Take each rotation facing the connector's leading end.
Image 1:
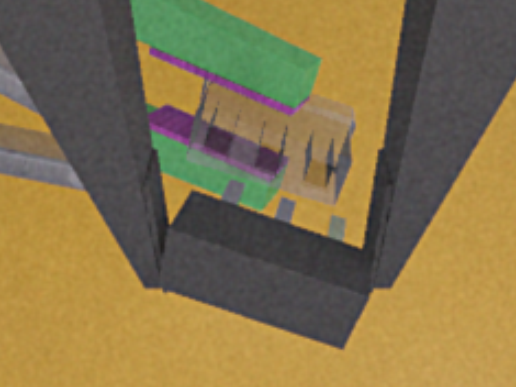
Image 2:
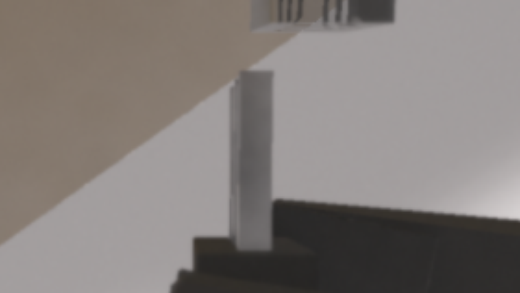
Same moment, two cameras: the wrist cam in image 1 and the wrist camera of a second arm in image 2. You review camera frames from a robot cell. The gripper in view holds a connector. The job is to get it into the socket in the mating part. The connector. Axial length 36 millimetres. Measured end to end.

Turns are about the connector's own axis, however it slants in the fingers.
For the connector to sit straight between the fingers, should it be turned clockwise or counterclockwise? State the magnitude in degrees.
16 degrees clockwise
